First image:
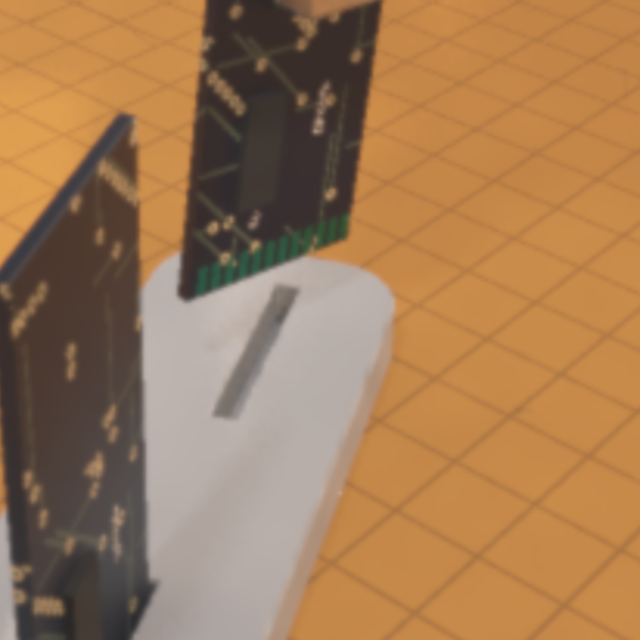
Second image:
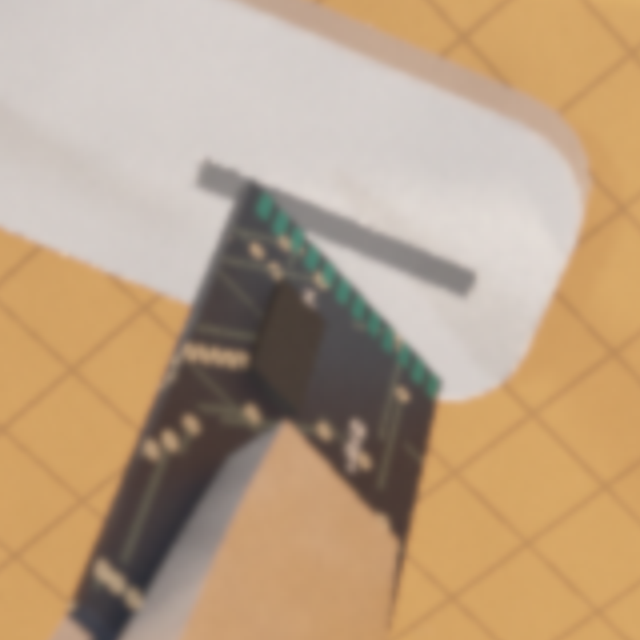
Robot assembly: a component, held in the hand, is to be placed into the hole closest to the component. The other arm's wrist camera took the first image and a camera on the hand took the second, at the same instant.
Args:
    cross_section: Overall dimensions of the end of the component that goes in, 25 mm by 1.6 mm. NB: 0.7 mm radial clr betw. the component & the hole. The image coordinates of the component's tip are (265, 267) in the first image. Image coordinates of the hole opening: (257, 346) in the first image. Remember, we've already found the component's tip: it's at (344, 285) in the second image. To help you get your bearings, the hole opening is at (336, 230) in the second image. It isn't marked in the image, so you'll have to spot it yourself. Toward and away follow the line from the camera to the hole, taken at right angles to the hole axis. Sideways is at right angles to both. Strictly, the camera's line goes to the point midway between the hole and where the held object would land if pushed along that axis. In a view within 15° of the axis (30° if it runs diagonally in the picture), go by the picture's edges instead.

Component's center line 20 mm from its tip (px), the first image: (285, 108)
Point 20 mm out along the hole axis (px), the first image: (260, 196)
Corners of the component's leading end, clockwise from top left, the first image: (176, 297), (338, 234), (347, 240), (186, 304)
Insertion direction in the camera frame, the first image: [-0.05, 0.86, 0.51]
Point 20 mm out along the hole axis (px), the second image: (286, 329)
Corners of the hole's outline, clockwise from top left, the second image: (203, 158), (477, 273), (466, 300), (193, 186)
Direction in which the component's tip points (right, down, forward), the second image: [0.01, -0.58, 0.82]
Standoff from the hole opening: 9 mm
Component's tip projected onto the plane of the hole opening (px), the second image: (365, 242)
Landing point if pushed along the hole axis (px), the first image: (264, 333)
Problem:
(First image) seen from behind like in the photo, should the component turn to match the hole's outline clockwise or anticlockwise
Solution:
anticlockwise
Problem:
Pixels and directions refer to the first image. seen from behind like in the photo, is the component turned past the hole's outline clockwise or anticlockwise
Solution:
clockwise
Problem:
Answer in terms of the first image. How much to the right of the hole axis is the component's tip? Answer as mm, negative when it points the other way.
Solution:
1
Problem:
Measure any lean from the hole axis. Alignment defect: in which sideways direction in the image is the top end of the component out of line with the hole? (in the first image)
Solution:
Right
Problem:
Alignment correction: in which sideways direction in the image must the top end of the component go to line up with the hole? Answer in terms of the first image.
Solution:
Left
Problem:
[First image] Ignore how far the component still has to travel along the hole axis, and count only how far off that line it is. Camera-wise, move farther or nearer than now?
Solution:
Nearer
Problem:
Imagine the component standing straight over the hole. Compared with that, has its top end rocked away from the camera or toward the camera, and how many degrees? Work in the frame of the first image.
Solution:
Away from the camera, 3 degrees.
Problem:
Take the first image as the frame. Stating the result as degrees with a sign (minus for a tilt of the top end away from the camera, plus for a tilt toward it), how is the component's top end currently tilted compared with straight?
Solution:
-3°
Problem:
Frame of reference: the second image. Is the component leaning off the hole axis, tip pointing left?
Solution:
Yes
